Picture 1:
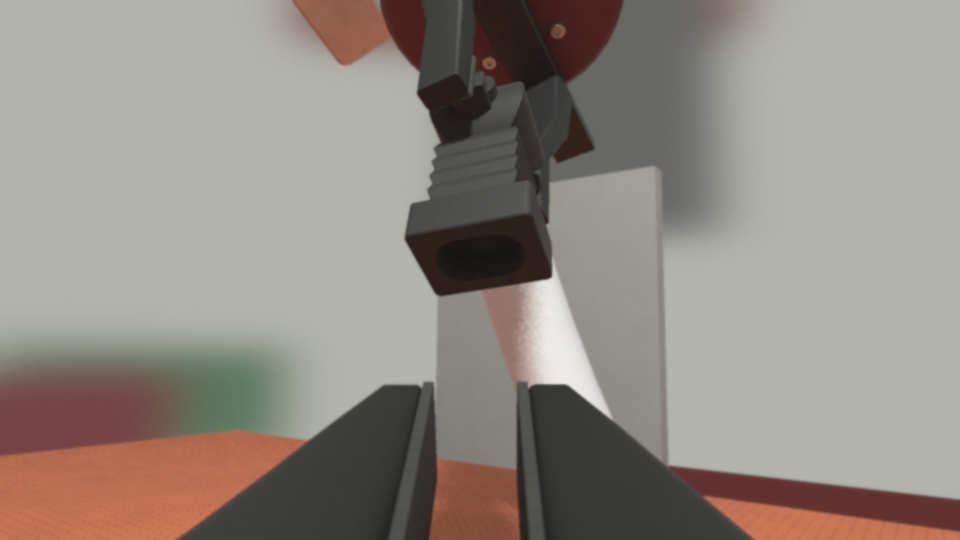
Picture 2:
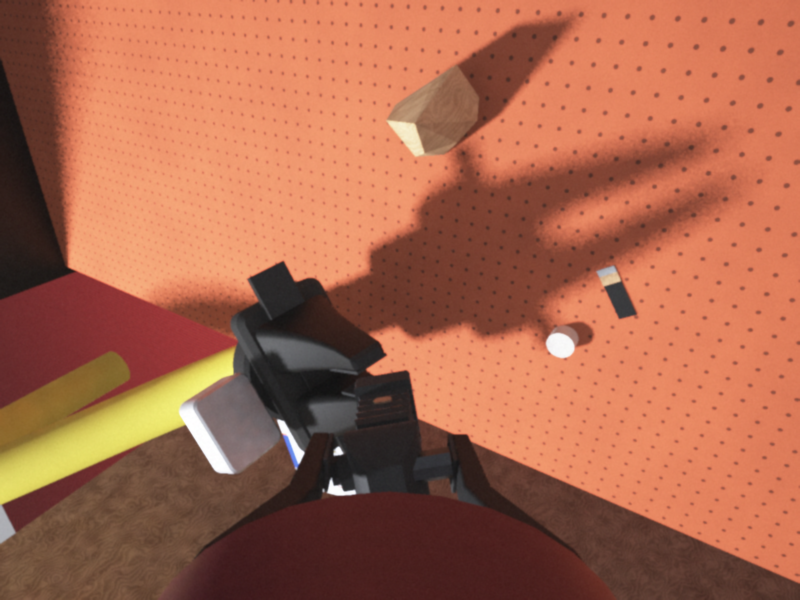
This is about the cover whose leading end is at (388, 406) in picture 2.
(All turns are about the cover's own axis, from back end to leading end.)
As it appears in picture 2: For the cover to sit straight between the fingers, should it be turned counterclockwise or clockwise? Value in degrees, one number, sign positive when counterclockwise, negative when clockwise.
-10.9
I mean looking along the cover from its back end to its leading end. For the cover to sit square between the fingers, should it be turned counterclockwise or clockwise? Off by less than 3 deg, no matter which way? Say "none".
Clockwise
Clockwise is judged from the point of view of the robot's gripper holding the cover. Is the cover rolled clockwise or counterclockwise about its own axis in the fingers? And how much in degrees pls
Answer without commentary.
Counterclockwise, 10.9 deg
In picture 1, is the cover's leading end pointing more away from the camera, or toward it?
Toward
